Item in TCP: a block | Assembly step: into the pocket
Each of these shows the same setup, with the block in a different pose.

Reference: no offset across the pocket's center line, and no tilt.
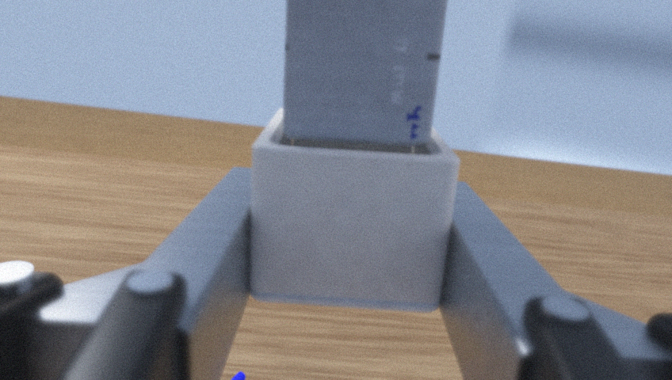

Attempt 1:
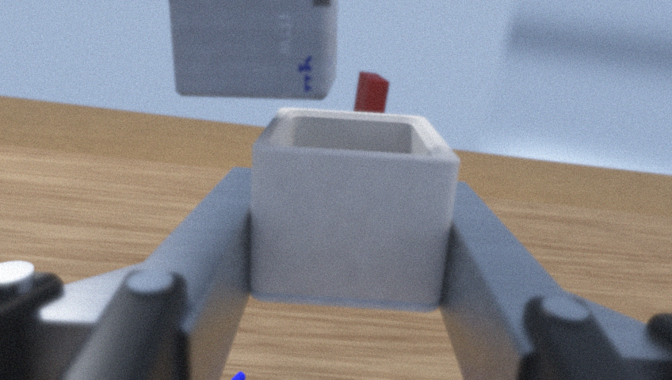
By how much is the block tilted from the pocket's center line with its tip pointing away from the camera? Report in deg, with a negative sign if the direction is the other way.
0
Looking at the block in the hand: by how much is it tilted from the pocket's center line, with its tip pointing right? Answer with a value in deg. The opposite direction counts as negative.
2
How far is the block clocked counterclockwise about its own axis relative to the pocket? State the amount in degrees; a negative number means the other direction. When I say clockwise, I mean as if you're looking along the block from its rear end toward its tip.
-2
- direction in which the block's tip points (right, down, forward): [-0.02, 0.95, 0.31]

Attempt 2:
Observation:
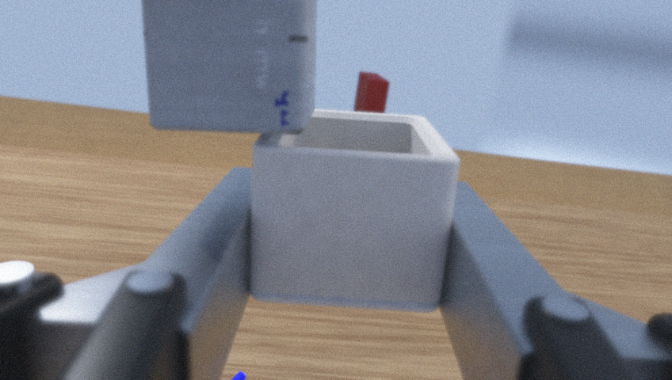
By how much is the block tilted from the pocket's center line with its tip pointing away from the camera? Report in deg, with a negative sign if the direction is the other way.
-3
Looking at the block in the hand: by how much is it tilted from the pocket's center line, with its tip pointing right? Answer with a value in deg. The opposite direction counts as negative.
2
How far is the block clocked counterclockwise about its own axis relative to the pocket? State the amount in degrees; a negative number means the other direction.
0
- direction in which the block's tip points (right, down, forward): [-0.03, 0.96, 0.27]

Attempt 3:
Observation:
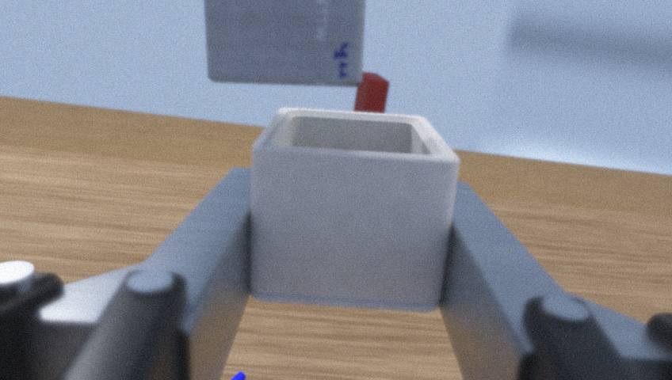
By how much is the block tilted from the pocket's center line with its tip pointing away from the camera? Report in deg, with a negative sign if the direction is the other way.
1
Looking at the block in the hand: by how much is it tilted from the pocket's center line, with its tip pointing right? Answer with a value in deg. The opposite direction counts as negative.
2
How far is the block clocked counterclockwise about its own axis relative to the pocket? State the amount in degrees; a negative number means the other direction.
-1
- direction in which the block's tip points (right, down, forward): [-0.03, 0.94, 0.33]

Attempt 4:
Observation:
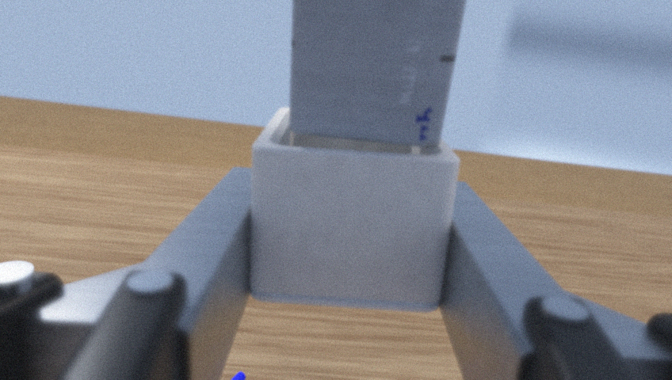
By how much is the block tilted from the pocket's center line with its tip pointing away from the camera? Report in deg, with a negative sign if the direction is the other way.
10
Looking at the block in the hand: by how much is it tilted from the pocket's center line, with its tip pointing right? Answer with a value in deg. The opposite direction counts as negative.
-1
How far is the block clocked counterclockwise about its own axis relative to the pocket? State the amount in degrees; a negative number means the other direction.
-4
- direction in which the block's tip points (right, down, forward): [-0.07, 0.87, 0.48]

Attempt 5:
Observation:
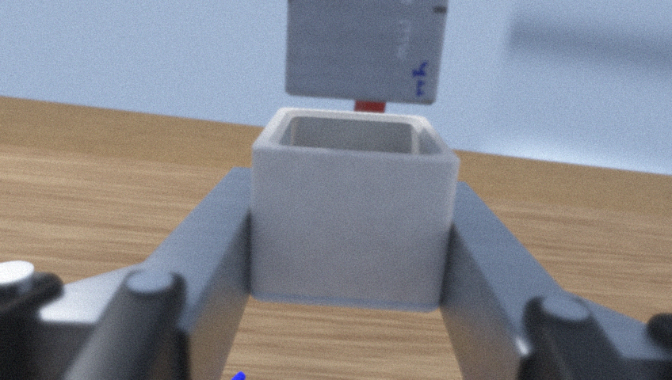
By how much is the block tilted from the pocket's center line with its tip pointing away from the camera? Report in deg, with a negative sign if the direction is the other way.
0
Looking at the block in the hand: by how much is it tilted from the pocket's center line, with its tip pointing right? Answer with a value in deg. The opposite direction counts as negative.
0
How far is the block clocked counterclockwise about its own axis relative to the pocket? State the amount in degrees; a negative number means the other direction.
0
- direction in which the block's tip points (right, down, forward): [-0.06, 0.95, 0.31]

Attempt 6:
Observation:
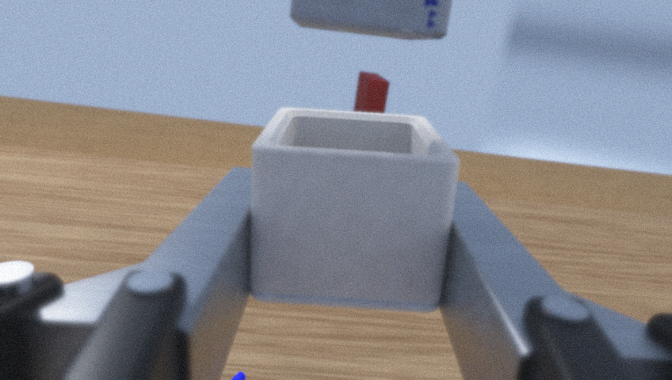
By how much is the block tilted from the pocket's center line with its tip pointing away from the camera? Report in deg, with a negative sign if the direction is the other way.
-3
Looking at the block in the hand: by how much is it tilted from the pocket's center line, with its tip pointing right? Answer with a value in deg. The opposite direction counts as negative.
-3
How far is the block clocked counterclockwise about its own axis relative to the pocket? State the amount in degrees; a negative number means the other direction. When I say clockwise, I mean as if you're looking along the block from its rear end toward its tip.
2
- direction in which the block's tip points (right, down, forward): [-0.11, 0.96, 0.27]

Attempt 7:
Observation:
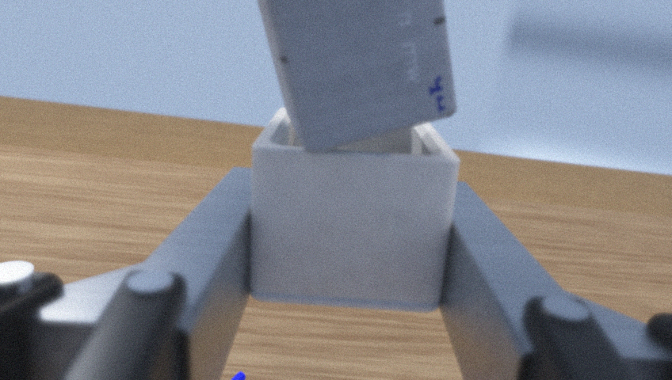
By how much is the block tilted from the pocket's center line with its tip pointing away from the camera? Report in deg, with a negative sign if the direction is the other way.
6
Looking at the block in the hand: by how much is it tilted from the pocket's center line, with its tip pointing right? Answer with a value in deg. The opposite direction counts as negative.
16
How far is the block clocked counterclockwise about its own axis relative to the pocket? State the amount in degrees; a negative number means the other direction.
12
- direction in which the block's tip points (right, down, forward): [0.22, 0.90, 0.39]
